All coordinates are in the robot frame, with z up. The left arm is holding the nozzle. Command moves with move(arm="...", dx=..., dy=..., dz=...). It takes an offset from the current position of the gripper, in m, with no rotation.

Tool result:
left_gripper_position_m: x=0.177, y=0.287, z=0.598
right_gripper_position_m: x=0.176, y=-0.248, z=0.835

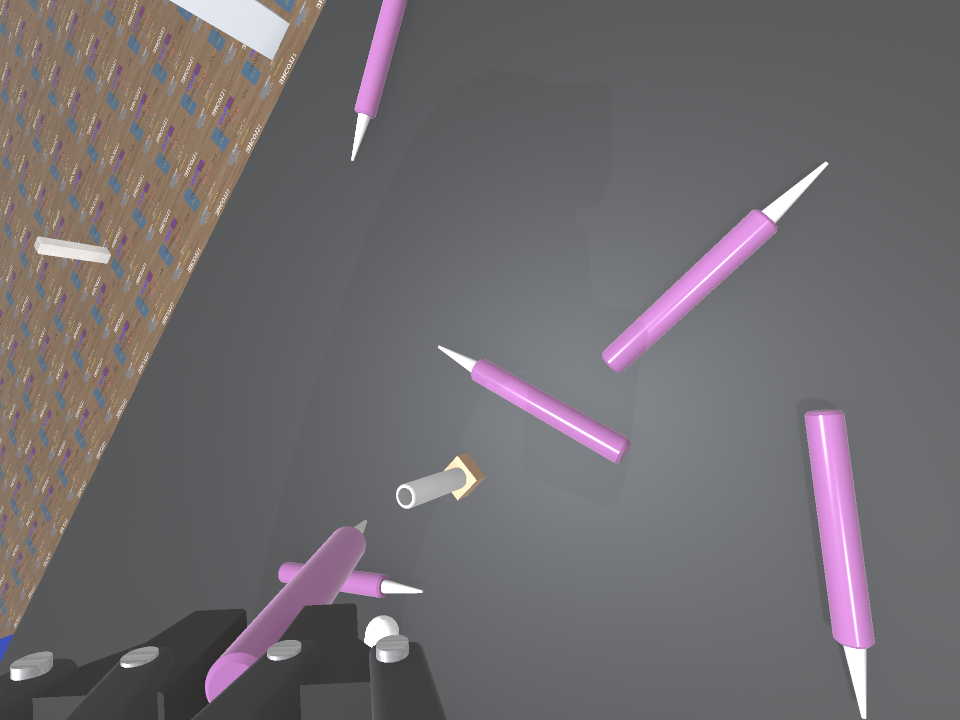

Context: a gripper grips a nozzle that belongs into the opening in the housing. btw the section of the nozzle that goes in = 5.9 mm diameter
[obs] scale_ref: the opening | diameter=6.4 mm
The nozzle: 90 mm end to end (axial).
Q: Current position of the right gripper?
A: x=0.176, y=-0.248, z=0.835
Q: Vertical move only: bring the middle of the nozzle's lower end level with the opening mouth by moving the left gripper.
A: move(arm="left", dx=0.000, dy=0.000, dz=-0.024)
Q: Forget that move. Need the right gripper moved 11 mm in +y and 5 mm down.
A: move(arm="right", dx=0.000, dy=0.011, dz=-0.005)
